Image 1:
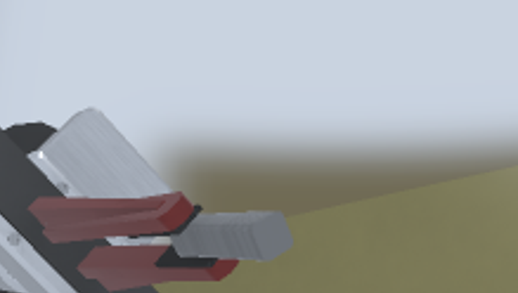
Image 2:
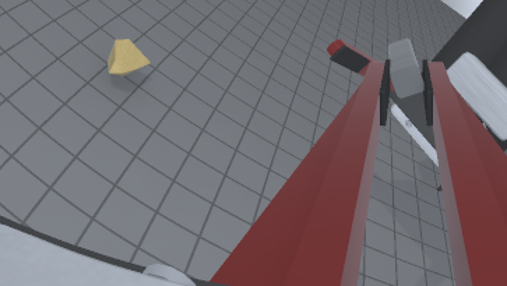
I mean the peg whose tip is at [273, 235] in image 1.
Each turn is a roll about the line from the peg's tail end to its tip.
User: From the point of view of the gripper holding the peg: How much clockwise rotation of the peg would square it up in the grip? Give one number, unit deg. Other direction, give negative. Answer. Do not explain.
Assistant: 18.5
